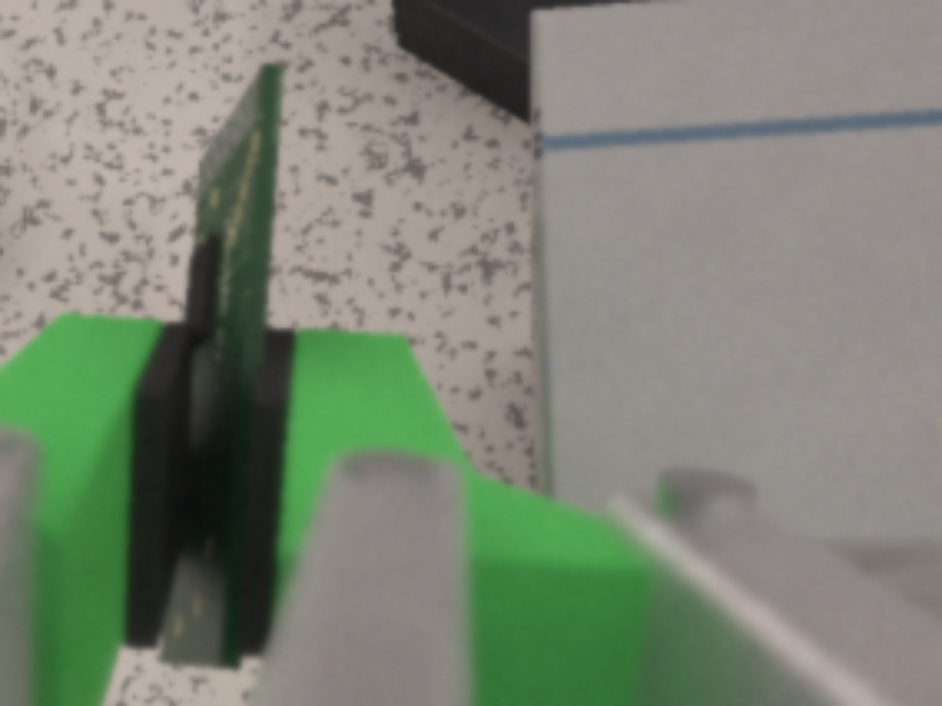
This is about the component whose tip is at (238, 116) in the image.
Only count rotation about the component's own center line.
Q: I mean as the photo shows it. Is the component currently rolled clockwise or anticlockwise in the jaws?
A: clockwise
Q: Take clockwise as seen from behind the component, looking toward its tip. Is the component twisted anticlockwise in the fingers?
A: no
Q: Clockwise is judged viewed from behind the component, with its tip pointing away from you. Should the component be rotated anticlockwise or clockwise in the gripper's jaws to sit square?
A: anticlockwise
